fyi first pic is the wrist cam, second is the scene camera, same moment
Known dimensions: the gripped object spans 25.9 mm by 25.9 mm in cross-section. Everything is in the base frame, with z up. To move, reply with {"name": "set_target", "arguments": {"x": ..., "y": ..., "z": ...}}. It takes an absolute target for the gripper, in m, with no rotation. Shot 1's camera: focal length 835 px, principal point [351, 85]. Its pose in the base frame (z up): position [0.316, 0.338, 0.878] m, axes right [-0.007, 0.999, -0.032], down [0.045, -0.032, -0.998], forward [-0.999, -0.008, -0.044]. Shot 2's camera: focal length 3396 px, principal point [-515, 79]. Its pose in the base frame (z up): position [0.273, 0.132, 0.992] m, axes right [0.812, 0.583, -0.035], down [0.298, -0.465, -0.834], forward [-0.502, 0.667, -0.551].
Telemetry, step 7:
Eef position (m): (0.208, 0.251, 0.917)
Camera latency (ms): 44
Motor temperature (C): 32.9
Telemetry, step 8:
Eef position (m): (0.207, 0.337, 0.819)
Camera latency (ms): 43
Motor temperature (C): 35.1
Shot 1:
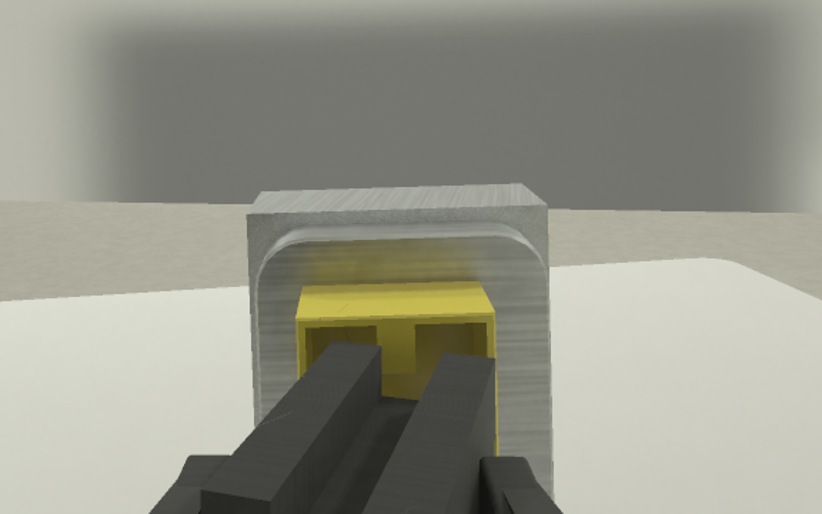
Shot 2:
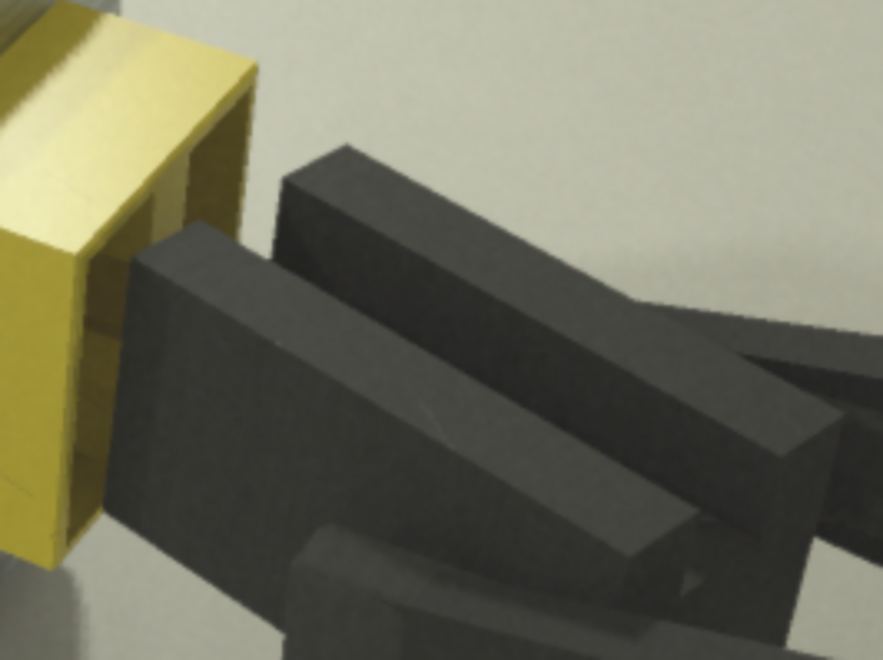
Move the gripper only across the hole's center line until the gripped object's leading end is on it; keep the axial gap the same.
{"name": "set_target", "arguments": {"x": 0.207, "y": 0.335, "z": 0.819}}

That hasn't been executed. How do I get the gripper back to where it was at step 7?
{"name": "set_target", "arguments": {"x": 0.208, "y": 0.251, "z": 0.917}}

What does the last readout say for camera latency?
43 ms
